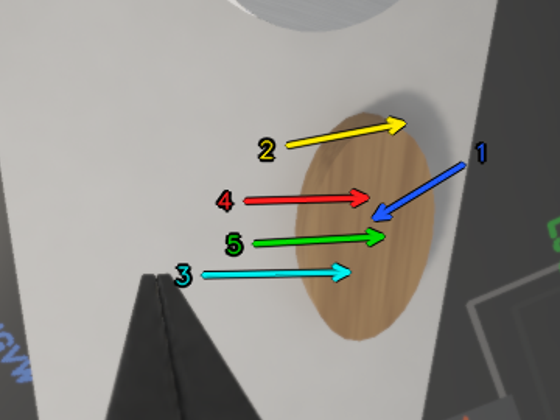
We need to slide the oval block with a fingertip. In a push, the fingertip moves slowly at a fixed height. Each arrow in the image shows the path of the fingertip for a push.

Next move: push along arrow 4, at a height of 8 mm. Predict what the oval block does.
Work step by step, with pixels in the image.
The push goes from (246, 201) to (365, 197).
In the image, it goes mostly right.
The center of mass is at (361, 232).
The push's line passes above the center of mass.
Pushing right, above the center of mass, turns it clockwise.
Answer: It slides, and turns clockwise by about 25° (seen from above).
